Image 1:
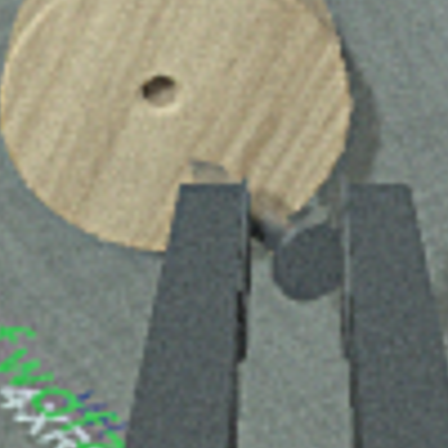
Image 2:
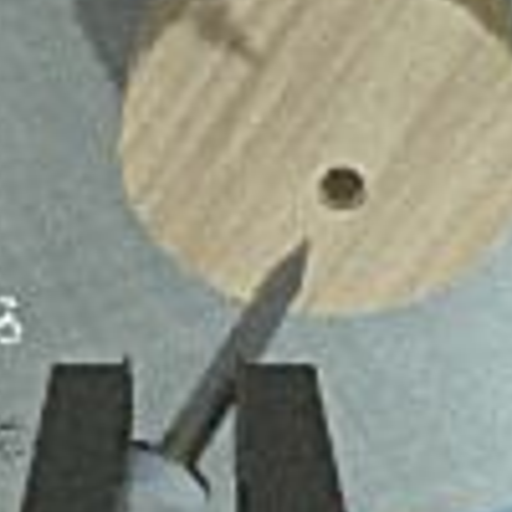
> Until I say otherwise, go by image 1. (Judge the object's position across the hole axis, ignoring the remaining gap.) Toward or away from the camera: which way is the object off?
Away from the camera
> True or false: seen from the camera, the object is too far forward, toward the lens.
False
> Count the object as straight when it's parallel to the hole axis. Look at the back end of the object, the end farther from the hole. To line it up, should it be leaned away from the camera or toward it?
Away
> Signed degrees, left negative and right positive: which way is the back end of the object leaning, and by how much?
+22°
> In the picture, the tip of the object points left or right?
left
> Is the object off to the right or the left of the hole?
It's off to the right.
